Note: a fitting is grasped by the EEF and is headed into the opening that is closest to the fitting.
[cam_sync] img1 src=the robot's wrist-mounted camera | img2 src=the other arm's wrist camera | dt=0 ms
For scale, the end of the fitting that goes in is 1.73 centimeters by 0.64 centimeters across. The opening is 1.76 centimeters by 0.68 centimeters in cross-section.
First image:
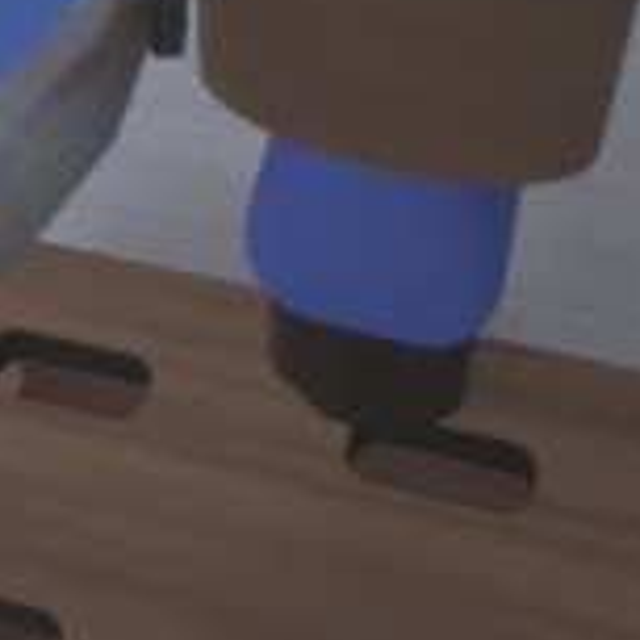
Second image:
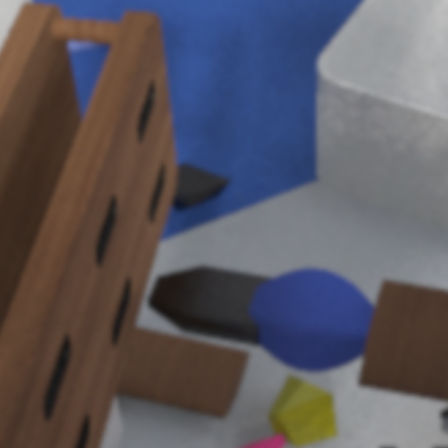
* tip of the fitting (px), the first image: (363, 413)
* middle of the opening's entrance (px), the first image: (440, 462)
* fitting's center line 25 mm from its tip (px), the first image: (378, 274)
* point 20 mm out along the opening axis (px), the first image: (434, 354)
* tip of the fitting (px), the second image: (153, 291)
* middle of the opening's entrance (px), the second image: (121, 311)
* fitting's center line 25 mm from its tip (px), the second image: (263, 311)
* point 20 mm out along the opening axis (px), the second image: (213, 320)
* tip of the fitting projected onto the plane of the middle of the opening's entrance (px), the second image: (129, 289)
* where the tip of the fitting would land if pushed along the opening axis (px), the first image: (367, 440)
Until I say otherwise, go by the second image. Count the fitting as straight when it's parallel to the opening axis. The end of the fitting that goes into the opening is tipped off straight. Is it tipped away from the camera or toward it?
away
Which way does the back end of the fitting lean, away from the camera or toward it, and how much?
Toward the camera, 4 degrees.
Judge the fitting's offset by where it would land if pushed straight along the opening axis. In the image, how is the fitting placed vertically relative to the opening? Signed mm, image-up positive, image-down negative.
+5.0 mm
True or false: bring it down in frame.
True
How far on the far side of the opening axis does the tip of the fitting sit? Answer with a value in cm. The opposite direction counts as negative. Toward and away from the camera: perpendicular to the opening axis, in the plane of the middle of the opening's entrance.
0.49
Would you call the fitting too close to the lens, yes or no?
No
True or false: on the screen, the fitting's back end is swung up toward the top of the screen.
False
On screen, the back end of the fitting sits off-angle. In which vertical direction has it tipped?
Down
